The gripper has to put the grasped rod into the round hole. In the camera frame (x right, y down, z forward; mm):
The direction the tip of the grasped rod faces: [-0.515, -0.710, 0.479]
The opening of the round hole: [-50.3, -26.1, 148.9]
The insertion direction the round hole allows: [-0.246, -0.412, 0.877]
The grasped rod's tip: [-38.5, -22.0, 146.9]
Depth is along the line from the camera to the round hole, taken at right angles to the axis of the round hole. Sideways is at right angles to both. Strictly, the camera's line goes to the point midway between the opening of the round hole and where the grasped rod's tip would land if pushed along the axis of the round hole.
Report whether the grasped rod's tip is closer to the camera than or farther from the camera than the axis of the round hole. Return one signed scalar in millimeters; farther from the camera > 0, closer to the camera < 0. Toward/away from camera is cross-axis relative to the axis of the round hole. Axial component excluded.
1
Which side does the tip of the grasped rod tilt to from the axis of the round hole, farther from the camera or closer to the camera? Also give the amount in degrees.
24° closer
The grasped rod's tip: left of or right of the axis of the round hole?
right
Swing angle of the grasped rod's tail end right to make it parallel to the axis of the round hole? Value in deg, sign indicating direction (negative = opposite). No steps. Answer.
-23
